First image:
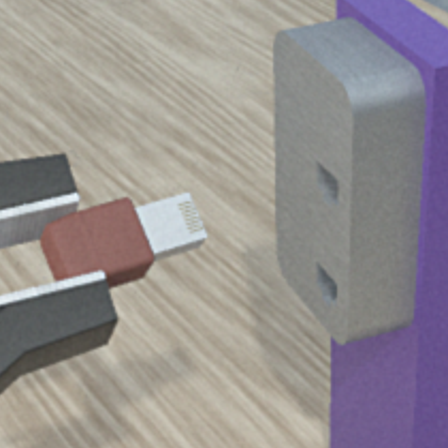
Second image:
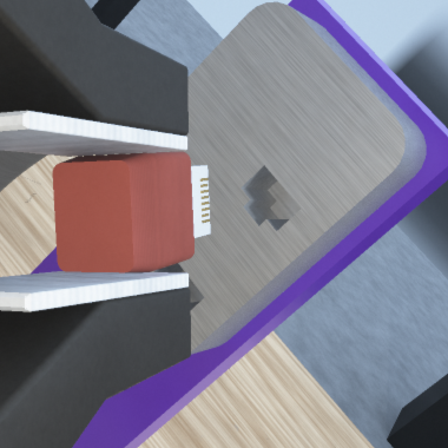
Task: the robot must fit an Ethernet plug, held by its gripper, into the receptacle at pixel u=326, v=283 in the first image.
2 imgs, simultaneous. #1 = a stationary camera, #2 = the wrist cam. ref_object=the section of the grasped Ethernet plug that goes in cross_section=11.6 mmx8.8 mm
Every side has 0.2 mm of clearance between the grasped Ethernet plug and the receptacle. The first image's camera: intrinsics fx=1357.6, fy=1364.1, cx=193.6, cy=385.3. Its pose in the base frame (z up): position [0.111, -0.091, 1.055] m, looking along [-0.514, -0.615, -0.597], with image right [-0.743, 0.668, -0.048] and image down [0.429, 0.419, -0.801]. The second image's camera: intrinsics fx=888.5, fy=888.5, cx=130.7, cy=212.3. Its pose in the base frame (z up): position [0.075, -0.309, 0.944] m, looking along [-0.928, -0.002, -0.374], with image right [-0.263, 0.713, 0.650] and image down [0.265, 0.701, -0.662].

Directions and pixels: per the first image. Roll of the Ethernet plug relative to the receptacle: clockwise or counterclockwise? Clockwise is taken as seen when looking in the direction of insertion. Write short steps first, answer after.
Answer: Across its tip, its midline runs from (185, 197) to (204, 242)
Matched to the receptacle, that would run from (183, 209) to (206, 230)
So it's rolled about 41° clockwise
Answer: clockwise
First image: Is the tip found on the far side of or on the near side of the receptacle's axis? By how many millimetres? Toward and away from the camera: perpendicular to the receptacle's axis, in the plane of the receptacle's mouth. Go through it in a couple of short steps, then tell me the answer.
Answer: The first image: tip at (195, 219), receptacle at (326, 283)
The second image: tip at (191, 199), receptacle at (177, 286)
Let g be the gap along the axis, d the offset away from the first image's camera, and s the offset downward in the first image
s ≈ -22.5 mm
In the first image it looks 26.2 mm out along the axis: 0.93 g + 0.36 d + 0.01 s = 26.2
In the second image it looks -4.5 mm out along the axis: 0.46 g + 0.81 d + 0.37 s = -4.5
Solving: g = 34.1 mm, d = -14.6 mm
Answer: near side, 14.6 mm
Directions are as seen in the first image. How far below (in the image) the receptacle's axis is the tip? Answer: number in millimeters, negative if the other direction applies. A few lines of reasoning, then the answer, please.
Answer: Tip at (195, 219), receptacle at (326, 283)
Gap along the axis ≈ 34.2 mm
Pushed straight in, it lands at (327, 189)
Its miss has a component of 91.9 px toward the top of the picture
Scale that way ≈ 4.08 px/mm
Offset = 91.9 / 4.08 = 22.5 mm
Answer: -22.5
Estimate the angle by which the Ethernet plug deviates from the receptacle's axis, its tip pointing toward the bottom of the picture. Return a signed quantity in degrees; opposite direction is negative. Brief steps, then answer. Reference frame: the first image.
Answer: Tip at (195, 219)
30 mm back along its center line: (77, 255)
If it were straight, that would be at (72, 248)
The difference has a component of 8.5 px toward the bottom of the picture
At about 4.43 px/mm, that's 8.5 / 4.43 = 1.9 mm
Its back end leans asin(1.9 / 30) = 4° that way, so its tip points toward the top of the picture
Answer: -4
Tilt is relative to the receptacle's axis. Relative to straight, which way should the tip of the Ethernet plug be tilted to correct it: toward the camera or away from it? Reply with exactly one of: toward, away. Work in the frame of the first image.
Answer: toward
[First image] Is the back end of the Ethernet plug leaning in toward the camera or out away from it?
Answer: toward
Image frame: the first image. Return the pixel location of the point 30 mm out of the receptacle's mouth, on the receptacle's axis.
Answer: (216, 311)
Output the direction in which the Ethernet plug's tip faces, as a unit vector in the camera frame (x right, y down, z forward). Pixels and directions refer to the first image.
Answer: [0.89, -0.31, 0.34]
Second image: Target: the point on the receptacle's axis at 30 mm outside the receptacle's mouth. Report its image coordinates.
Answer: (103, 296)
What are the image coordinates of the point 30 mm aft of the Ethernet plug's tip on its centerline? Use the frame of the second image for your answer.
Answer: (111, 213)
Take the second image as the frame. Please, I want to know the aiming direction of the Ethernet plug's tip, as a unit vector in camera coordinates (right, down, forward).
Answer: [0.44, -0.08, 0.90]
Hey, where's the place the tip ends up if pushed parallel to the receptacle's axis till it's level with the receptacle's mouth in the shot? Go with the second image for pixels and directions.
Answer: (266, 203)
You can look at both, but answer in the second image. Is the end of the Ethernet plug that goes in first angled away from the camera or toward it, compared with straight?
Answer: away
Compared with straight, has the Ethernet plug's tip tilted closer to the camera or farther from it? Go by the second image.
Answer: Farther from the camera.
